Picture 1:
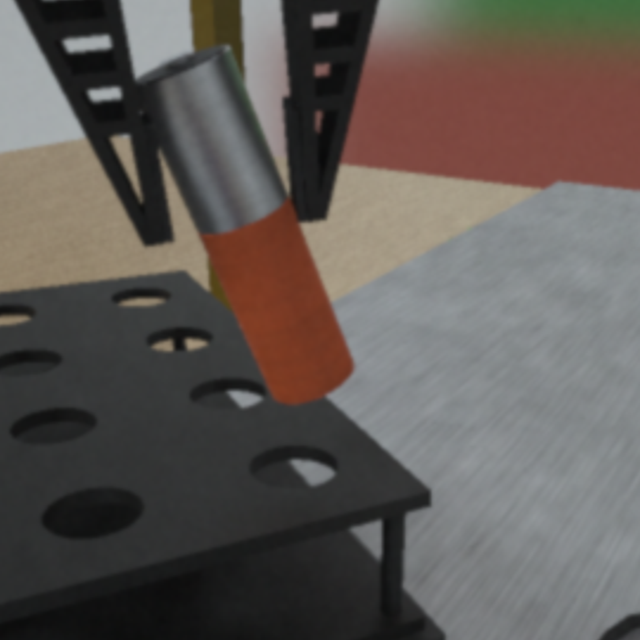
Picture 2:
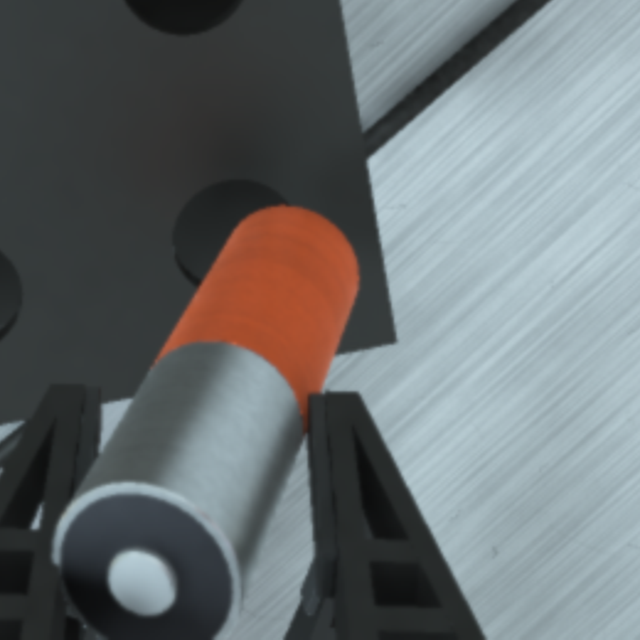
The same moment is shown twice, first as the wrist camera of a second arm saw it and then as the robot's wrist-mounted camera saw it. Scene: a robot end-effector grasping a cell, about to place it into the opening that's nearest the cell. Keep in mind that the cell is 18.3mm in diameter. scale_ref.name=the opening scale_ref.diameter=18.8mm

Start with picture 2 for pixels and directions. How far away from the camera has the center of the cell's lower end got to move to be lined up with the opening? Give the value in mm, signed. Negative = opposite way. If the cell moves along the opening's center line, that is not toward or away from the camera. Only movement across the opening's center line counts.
2.0
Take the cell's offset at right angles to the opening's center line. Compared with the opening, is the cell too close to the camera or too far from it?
Too close
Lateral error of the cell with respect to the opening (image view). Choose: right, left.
Right
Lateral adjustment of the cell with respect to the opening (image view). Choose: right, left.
Left
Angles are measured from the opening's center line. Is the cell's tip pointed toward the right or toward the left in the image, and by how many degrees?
Toward the right, 19°
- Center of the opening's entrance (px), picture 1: [293, 465]
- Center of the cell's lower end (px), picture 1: [313, 379]
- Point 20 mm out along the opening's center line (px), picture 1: [291, 378]
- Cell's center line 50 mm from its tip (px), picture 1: [215, 148]
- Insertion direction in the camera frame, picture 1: [-0.02, 0.90, 0.45]
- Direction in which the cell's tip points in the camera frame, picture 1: [0.31, 0.80, 0.52]
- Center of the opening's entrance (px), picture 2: [236, 239]
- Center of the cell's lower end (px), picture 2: [291, 269]
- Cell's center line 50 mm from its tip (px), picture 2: [189, 482]
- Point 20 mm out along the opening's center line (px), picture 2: [252, 303]
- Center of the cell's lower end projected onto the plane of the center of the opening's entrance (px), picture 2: [273, 215]
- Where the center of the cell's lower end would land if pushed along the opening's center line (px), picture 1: [315, 454]
